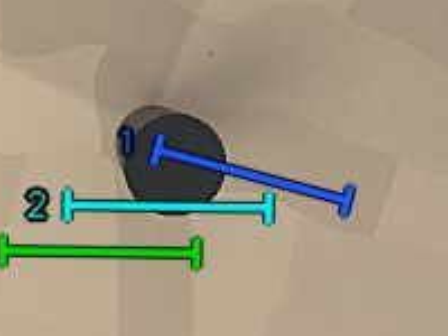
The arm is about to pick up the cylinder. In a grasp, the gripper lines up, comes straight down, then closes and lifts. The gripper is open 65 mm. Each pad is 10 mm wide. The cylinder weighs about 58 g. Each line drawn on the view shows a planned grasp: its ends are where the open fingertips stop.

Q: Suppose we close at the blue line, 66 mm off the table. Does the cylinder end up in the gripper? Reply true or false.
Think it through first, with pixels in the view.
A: Open fingertips: [157, 150] and [346, 200]
Way in: a finger hits the cylinder at [154, 171].
Answer: false
